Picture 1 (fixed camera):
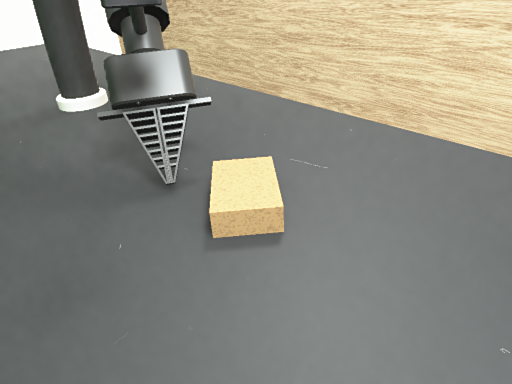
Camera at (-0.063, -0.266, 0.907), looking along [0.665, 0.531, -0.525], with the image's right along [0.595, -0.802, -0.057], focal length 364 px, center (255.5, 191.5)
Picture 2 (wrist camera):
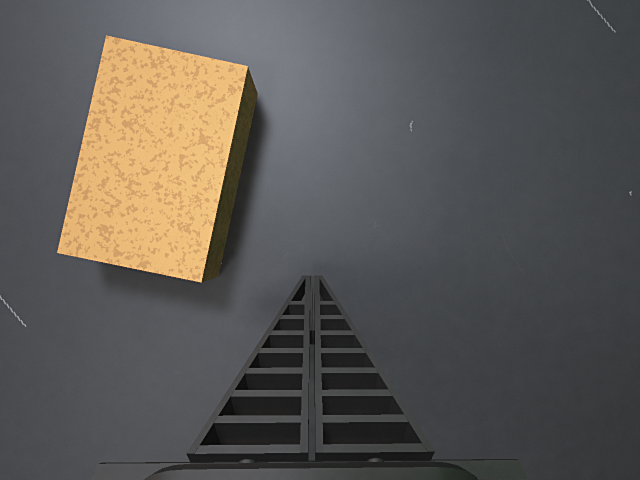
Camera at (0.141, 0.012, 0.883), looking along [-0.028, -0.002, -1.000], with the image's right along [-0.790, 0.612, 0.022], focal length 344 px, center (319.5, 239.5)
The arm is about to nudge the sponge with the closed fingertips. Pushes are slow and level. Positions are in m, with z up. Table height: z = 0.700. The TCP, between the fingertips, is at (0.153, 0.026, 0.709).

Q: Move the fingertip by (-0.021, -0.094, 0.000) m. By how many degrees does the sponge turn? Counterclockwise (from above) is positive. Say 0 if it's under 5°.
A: 14
